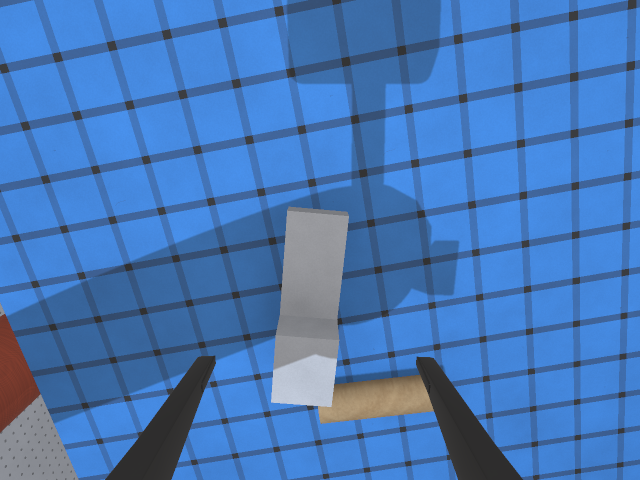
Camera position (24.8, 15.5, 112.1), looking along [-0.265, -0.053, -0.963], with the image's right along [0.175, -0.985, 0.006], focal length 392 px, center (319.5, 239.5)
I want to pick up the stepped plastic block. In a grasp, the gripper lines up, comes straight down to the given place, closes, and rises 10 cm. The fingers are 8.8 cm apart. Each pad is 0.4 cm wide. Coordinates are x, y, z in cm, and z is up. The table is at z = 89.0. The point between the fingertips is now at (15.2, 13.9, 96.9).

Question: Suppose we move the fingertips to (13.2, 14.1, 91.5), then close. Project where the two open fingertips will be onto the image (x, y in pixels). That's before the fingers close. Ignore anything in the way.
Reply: (230, 337) and (380, 338)

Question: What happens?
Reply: It's held firmly, and lifts cleanly.

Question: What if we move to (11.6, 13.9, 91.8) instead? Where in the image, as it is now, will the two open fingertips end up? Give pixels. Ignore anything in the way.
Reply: (230, 363) and (380, 364)

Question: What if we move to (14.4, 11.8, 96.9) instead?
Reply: (258, 382) and (455, 383)
